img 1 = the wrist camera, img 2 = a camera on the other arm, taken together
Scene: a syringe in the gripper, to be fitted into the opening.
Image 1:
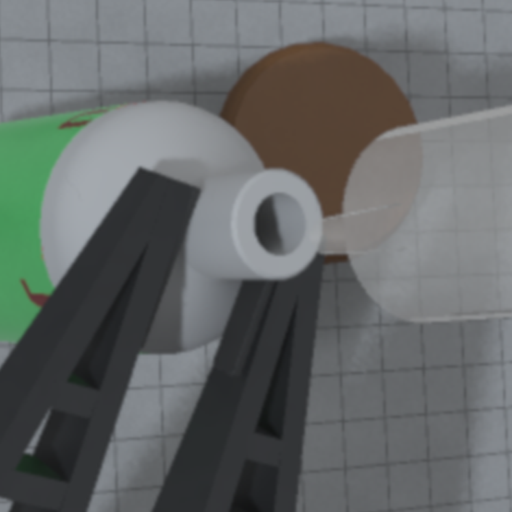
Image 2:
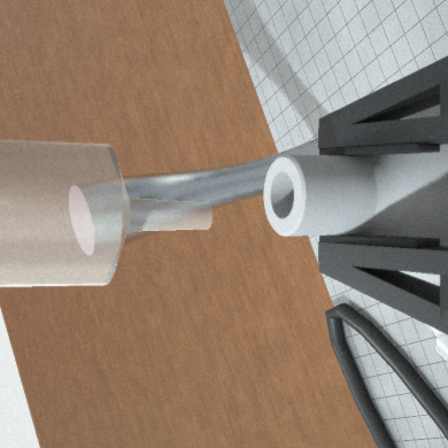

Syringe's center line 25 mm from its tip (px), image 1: (494, 214)
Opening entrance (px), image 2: (282, 195)

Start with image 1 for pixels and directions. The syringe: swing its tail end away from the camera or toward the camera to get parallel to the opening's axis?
Toward

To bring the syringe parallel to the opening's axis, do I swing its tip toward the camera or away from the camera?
Away
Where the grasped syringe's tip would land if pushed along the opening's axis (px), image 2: (290, 214)

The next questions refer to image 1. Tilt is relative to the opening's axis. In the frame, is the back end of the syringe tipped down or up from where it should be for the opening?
up

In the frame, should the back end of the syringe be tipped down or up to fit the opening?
down
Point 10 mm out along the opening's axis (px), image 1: (333, 222)
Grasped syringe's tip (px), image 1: (324, 236)

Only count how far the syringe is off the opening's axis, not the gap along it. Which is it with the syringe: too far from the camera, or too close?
Too close to the camera, 3 mm.

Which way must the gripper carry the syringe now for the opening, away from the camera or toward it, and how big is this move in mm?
Away from the camera, 3 mm.
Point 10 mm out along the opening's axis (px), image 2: (220, 195)
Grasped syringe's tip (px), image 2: (208, 215)
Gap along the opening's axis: 13 mm
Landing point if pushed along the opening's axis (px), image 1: (253, 237)
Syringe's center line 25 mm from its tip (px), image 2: (25, 213)
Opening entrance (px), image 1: (280, 224)

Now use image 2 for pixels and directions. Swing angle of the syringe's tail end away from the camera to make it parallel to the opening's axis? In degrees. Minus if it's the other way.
-4

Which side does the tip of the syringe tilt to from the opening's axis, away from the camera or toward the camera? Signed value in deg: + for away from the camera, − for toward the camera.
-4

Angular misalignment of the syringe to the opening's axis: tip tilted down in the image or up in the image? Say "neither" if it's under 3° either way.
neither

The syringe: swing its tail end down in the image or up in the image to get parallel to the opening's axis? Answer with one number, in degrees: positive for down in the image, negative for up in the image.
+1
